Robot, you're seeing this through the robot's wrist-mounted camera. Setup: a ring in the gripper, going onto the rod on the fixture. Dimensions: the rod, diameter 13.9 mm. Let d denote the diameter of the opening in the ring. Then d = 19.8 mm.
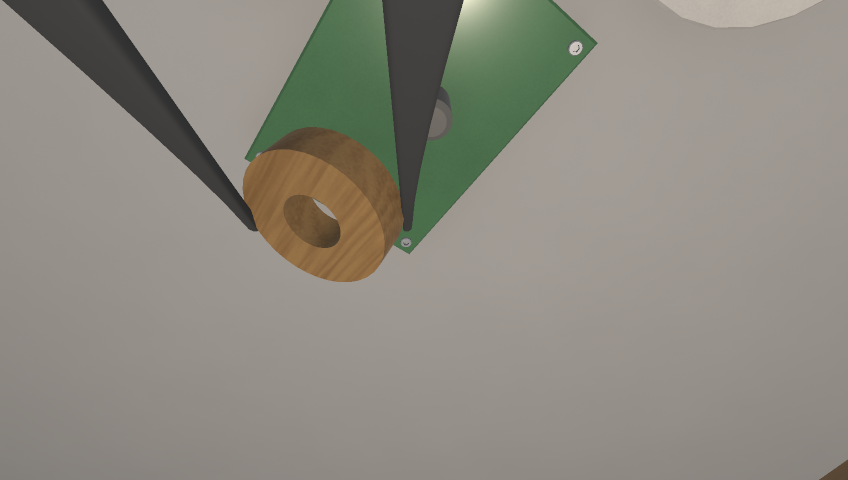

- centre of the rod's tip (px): (431, 122)
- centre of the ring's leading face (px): (335, 196)
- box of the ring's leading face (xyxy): [271, 127, 404, 254]
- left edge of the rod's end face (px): (415, 119)
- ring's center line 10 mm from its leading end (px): (319, 213)
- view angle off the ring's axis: 47 degrees
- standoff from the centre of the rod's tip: 9.0 mm
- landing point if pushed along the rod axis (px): (340, 183)
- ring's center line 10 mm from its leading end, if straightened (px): (330, 212)
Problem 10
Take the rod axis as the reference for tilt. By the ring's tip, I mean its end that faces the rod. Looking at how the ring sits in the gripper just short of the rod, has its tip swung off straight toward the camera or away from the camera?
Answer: Its tip has swung 10° toward the camera.
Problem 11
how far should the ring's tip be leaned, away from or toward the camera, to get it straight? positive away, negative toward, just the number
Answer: +10°
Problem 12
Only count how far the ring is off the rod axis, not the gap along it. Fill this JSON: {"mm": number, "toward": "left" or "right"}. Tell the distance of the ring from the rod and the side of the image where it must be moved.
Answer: {"mm": 25.9, "toward": "right"}
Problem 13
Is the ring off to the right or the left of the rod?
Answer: It's off to the left.
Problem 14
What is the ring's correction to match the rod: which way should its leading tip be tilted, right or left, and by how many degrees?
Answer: Left, 19 degrees
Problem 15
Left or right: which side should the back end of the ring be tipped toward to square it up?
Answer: Right
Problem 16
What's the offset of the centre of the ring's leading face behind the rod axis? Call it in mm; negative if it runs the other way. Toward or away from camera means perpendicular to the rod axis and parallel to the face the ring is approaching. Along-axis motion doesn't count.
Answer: 27.9
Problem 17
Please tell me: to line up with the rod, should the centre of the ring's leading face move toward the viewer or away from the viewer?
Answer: toward
